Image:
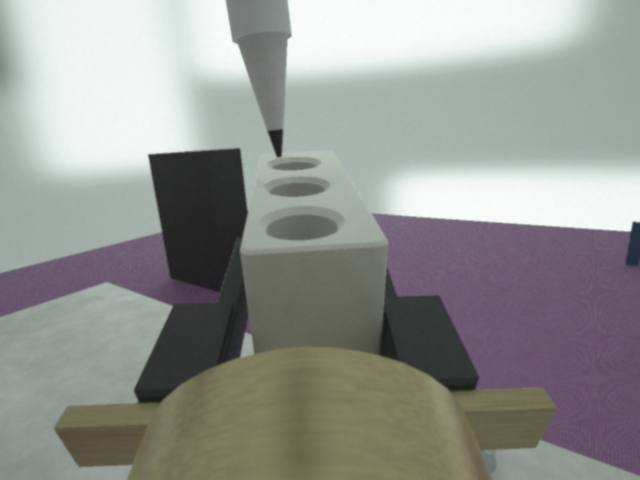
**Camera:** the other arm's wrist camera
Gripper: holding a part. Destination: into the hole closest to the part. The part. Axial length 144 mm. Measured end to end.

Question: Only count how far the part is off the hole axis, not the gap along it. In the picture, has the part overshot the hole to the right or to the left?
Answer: It has overshot to the left.
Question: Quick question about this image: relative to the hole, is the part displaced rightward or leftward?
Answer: It's displaced leftward.
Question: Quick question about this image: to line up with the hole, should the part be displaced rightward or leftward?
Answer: It should be displaced rightward.
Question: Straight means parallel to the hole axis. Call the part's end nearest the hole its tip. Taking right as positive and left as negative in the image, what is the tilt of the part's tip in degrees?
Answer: 4°
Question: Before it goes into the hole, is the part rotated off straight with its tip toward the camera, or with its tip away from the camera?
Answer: It's rotated with its tip toward the camera.
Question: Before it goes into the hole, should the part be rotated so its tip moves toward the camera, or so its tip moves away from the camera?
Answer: It should be rotated so its tip moves away from the camera.
